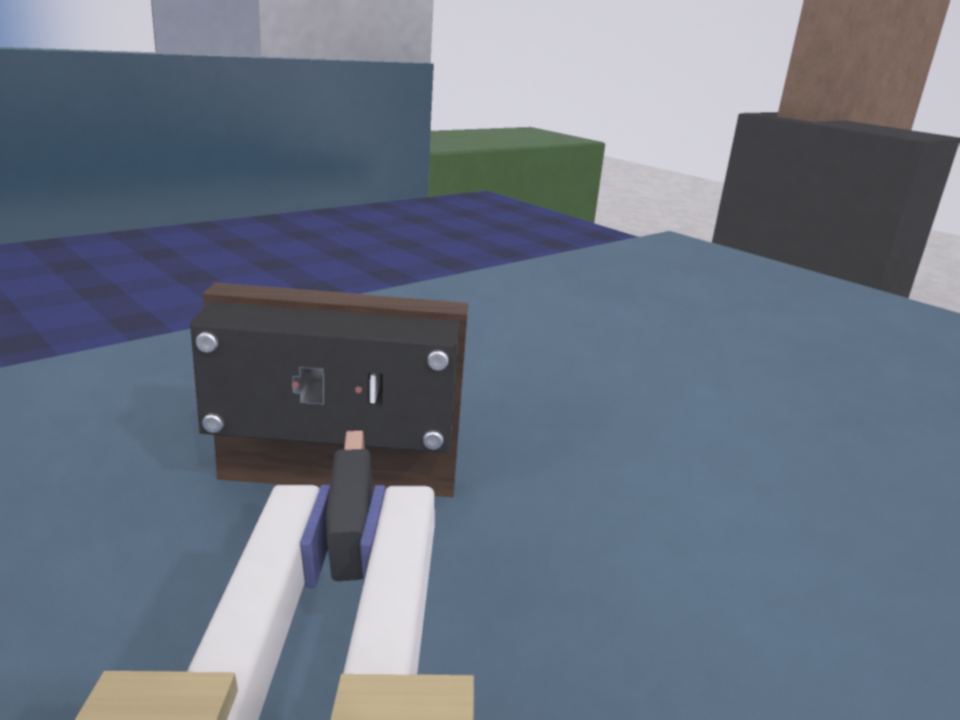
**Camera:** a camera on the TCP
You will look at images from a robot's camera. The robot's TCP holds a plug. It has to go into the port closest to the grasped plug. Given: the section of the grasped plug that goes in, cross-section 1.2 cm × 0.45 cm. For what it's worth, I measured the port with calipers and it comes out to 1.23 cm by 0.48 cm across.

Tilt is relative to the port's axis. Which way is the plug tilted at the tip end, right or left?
Left
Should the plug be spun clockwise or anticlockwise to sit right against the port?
clockwise
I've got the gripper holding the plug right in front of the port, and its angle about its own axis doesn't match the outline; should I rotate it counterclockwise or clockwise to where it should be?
Rotate it 4.5° clockwise.
